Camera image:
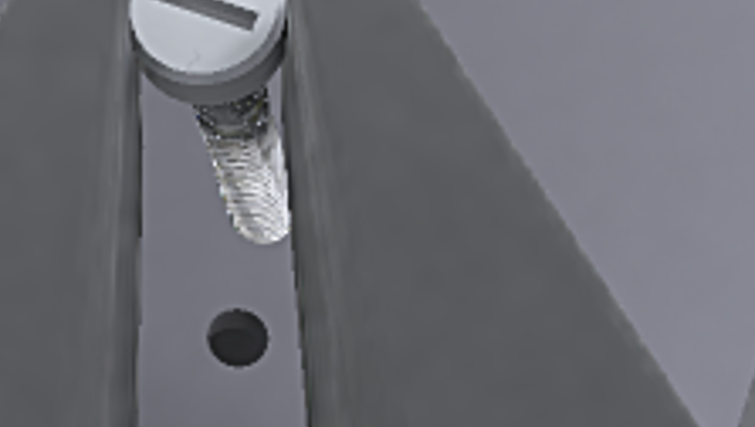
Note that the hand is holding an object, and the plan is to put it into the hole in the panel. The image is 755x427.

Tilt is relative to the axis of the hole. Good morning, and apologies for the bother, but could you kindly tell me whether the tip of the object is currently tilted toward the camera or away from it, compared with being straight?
Away

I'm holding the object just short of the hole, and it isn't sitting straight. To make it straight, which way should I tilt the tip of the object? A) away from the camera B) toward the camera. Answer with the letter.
B

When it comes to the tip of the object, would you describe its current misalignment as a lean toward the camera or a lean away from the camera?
Away

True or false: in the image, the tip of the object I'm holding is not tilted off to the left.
True

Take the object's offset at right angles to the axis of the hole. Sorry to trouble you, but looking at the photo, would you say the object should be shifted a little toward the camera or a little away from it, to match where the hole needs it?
away

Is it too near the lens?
Yes

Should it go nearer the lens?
No
